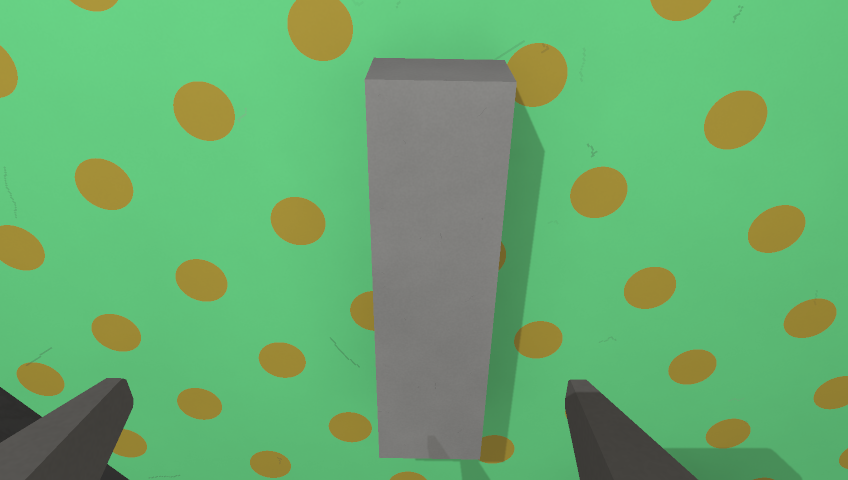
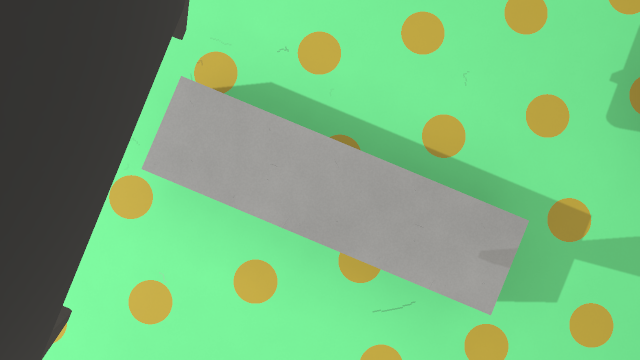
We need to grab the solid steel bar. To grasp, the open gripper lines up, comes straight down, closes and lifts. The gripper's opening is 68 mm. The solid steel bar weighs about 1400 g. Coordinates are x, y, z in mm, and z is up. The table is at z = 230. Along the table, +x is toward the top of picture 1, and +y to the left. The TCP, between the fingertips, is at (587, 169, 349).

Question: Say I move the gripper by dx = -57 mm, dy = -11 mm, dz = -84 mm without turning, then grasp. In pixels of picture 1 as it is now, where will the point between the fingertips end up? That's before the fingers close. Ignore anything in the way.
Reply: (424, 331)

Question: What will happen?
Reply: The fingers miss it, and close on air.

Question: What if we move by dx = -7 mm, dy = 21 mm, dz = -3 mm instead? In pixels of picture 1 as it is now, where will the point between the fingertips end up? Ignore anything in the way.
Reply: (225, 410)

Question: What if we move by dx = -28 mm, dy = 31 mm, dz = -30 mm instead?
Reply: (236, 381)
